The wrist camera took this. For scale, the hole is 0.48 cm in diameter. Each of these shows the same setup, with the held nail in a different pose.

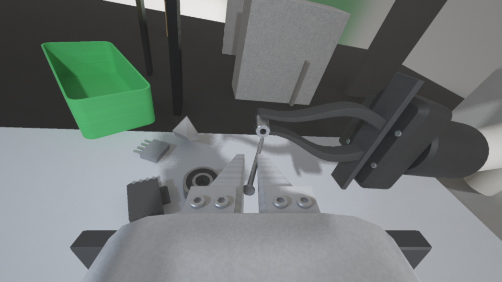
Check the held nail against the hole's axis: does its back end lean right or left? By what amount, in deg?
Left, 10 deg
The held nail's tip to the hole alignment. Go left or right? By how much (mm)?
Right, 0.3 mm

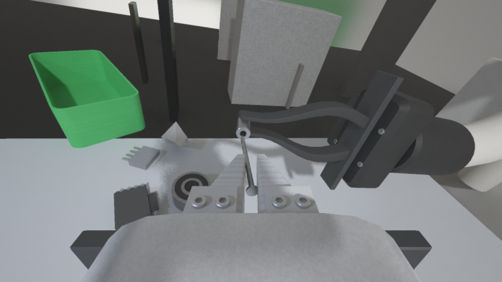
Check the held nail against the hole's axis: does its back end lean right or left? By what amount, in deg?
Right, 6 deg
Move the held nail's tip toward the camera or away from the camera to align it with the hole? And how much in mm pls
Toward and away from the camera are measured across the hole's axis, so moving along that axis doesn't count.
Away, 0.9 mm
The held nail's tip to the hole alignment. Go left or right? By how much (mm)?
Right, 0.9 mm

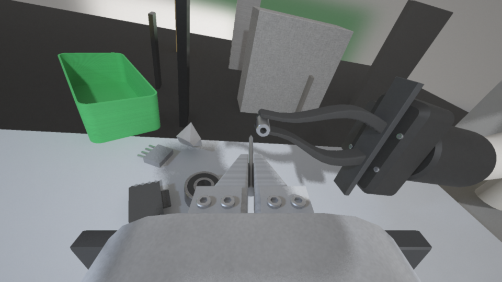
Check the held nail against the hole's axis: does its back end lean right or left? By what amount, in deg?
Right, 2 deg
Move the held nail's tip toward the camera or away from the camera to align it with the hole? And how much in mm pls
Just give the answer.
Away, 0.4 mm
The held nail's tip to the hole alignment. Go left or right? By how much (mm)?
Right, 8.4 mm

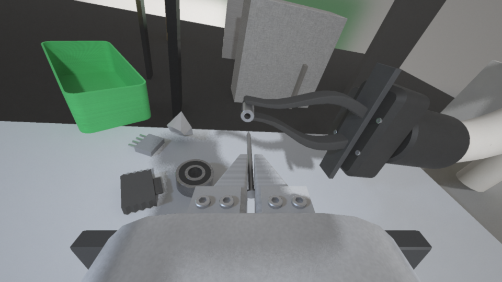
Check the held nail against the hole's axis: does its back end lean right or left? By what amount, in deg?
Right, 2 deg
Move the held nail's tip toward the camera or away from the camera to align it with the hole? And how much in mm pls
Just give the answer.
Toward, 3.1 mm
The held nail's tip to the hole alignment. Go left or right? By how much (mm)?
Left, 1.0 mm

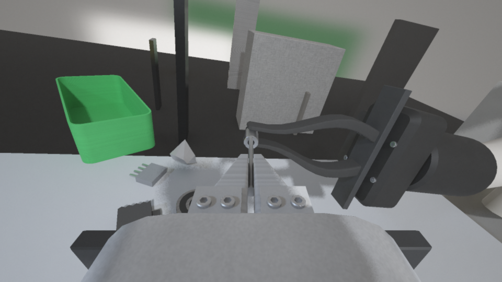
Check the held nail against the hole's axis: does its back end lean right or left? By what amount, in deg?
Right, 1 deg
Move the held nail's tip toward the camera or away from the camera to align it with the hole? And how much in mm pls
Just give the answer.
Away, 5.8 mm
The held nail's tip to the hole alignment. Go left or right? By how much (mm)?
Right, 0.3 mm

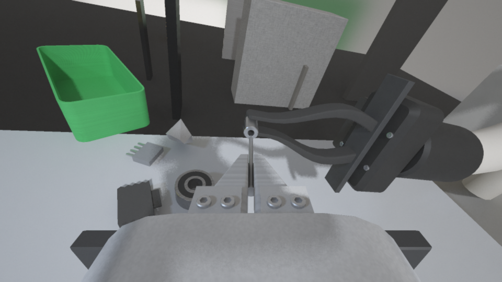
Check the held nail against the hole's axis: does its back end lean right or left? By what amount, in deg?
0 deg
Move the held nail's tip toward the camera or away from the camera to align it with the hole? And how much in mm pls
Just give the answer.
0.0 mm
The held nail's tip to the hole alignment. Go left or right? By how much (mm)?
0.0 mm
